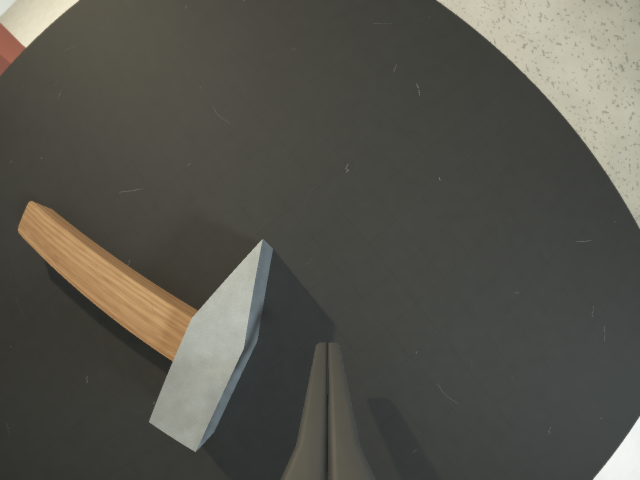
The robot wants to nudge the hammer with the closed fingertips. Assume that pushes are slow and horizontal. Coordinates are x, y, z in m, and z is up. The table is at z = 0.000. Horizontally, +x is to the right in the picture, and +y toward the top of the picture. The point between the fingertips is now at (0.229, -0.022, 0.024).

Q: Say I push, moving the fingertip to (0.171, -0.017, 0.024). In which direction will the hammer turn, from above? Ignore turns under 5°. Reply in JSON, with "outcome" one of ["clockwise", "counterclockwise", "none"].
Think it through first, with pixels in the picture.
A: The push goes from (327, 346) to (209, 331).
In the picture, it goes mostly left.
The center of mass is at (198, 352). Projected to the push's height, it's at (191, 355).
The push's line passes above the center of mass.
Pushing left, above the center of mass, turns it counterclockwise.
Answer: {"outcome": "counterclockwise"}
